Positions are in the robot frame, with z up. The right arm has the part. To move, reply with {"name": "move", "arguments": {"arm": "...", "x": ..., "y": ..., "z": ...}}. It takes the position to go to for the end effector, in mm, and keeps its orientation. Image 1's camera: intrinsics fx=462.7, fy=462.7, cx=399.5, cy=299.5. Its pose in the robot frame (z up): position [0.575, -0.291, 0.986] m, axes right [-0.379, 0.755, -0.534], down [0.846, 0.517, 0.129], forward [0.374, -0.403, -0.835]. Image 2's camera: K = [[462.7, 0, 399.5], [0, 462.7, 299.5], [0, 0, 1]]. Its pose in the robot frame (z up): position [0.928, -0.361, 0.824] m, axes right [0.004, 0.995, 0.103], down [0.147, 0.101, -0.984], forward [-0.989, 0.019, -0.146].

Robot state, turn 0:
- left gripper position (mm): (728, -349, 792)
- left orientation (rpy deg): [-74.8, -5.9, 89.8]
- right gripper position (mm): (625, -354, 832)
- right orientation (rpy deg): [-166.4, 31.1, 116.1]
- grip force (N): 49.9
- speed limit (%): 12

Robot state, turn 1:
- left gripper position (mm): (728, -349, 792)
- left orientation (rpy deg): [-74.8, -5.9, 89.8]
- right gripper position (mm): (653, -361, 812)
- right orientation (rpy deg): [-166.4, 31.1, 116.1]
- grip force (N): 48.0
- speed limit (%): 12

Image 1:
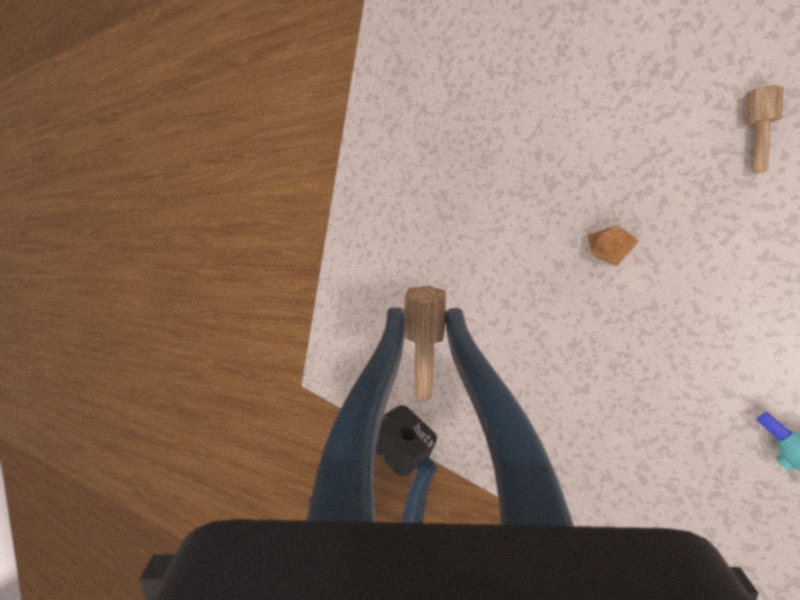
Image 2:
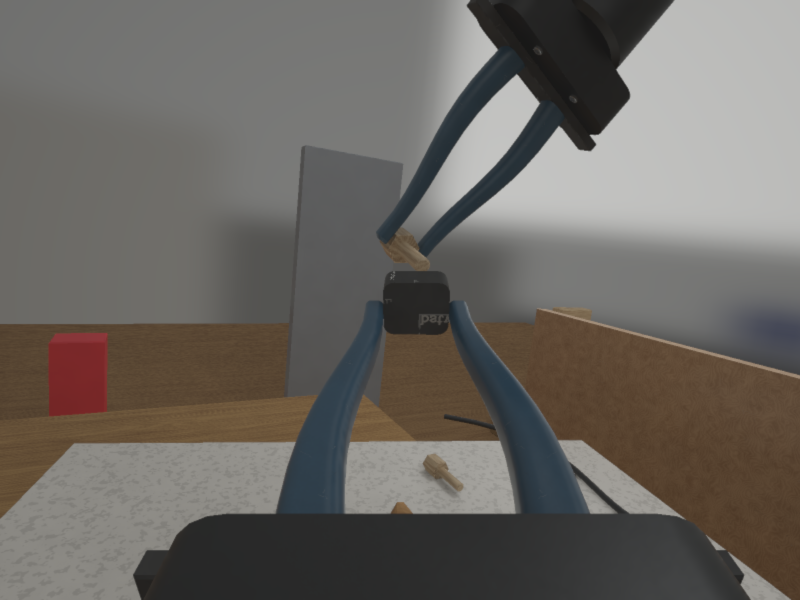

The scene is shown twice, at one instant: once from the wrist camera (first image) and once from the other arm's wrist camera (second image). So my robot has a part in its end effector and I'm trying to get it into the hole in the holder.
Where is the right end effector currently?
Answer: (653, -361, 812)
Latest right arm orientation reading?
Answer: [-166.4, 31.1, 116.1]
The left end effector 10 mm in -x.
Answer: {"name": "move", "arguments": {"arm": "left", "x": 718, "y": -349, "z": 792}}
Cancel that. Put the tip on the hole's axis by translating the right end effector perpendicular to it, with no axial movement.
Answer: {"name": "move", "arguments": {"arm": "right", "x": 652, "y": -362, "z": 810}}
